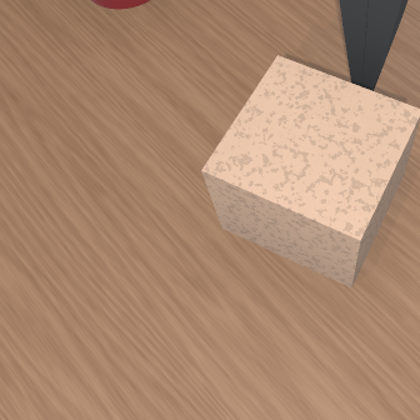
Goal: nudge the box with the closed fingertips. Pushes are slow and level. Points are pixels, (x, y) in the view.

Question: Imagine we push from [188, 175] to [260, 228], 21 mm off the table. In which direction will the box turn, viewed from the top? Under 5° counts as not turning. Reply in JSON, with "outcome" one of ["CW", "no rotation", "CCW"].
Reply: {"outcome": "CCW"}
